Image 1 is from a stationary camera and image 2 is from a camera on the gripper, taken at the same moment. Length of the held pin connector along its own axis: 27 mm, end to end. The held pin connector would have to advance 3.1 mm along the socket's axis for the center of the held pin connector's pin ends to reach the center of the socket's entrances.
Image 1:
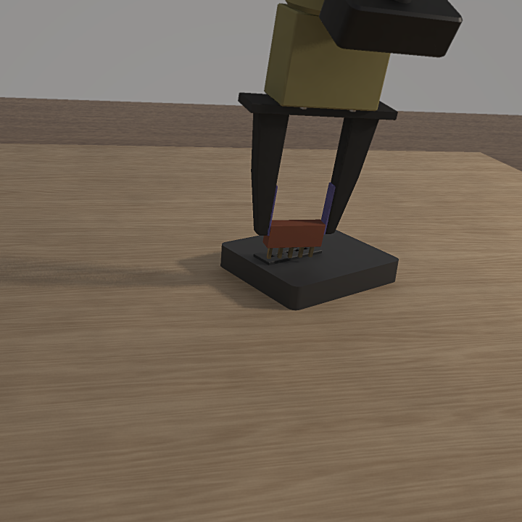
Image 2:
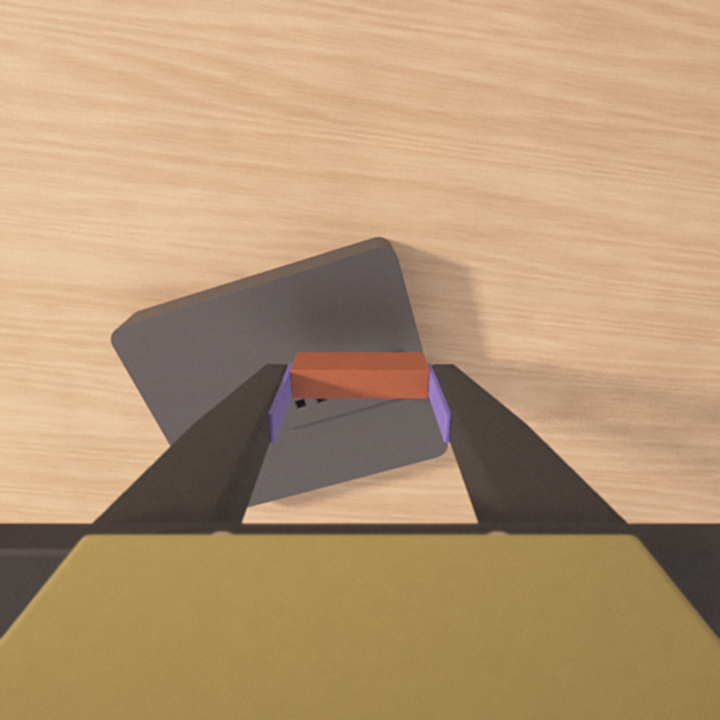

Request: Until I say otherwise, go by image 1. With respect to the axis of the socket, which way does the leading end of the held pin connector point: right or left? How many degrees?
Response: left, 4.7°
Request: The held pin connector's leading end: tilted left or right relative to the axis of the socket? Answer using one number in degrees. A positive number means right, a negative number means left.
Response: -4.7
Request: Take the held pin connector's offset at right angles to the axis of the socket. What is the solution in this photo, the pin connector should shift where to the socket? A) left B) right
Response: A
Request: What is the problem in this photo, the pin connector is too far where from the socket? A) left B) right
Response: B
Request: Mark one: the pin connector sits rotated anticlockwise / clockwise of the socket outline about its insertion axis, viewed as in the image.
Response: clockwise
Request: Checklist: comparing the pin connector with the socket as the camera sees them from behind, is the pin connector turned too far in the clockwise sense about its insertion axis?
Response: Yes
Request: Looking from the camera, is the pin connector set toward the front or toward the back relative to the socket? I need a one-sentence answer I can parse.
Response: It is set toward the front.
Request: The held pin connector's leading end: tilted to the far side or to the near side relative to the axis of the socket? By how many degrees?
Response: far side, 4.7°
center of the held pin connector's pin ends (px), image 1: (289, 257)
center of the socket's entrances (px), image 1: (288, 251)
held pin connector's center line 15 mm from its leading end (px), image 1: (293, 238)
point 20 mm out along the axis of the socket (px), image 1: (291, 226)
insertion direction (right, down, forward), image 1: [-0.08, 0.92, 0.38]
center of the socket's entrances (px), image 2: (342, 392)
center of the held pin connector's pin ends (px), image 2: (359, 355)
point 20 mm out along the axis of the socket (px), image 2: (342, 422)
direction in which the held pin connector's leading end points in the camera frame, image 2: [0.00, -0.33, 0.94]
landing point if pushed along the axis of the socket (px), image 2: (359, 352)
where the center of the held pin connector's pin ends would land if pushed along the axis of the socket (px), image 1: (289, 261)
